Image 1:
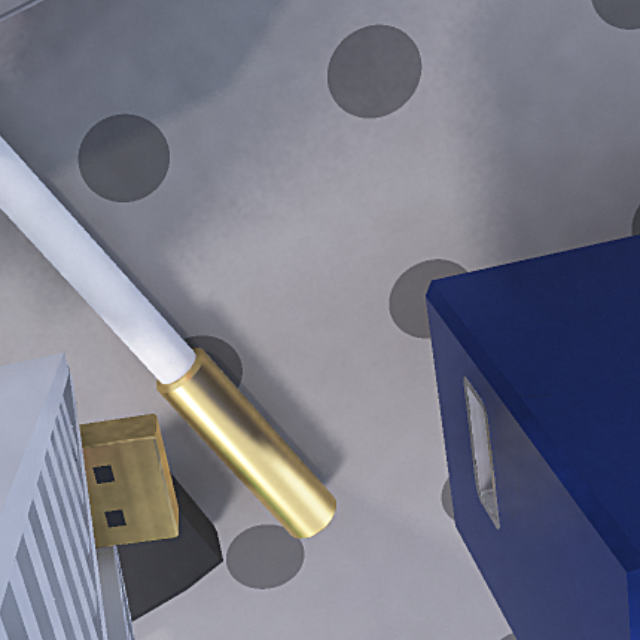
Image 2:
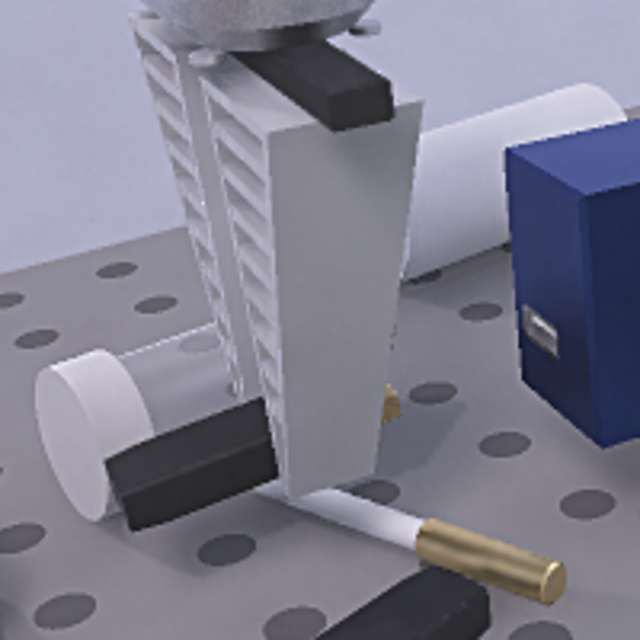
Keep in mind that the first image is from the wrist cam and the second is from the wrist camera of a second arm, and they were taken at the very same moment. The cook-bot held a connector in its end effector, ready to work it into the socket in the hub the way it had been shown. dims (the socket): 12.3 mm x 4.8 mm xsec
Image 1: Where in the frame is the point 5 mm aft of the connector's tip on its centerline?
(118, 482)

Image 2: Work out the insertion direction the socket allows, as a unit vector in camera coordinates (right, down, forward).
[0.88, -0.20, 0.43]

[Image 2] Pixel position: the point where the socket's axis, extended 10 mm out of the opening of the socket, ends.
(490, 345)

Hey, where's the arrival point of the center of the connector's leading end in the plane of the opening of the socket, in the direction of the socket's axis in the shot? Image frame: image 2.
(537, 348)

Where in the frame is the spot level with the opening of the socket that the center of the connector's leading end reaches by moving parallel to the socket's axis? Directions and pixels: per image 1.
(465, 412)

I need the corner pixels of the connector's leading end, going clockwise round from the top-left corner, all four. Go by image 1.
(156, 411), (179, 510), (178, 538), (154, 436)

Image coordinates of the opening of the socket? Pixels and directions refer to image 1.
(482, 453)

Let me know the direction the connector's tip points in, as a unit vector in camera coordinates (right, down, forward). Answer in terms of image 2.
[0.87, -0.30, 0.39]

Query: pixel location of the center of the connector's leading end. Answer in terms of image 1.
(167, 475)

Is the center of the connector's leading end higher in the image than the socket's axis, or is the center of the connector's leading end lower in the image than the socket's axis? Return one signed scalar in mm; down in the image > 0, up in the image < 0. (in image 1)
-4.0

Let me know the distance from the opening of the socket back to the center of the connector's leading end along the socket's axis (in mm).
29.3 mm

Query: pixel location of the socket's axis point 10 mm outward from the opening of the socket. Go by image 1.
(376, 475)

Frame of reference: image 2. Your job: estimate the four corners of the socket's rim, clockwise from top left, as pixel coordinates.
(524, 307), (555, 331), (557, 355), (526, 331)

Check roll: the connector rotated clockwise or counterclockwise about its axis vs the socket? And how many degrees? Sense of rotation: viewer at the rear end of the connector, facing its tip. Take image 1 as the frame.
Clockwise, 1 degree

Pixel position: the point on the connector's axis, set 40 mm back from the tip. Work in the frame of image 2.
(164, 477)

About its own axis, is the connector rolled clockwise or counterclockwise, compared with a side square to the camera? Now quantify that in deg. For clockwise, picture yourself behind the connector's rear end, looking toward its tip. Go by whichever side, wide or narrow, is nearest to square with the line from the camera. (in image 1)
Clockwise, 34 degrees

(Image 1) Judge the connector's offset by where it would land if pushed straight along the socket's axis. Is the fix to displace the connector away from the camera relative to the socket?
No

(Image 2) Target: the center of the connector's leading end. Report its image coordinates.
(387, 390)

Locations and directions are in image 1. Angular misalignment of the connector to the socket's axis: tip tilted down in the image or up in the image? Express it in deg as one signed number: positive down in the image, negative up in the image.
4

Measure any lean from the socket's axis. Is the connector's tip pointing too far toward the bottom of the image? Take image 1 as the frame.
Yes

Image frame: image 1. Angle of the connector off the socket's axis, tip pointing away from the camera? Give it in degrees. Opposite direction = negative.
-5

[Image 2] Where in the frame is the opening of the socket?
(540, 331)

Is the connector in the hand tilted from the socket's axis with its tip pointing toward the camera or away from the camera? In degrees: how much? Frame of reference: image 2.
Toward, 3 degrees
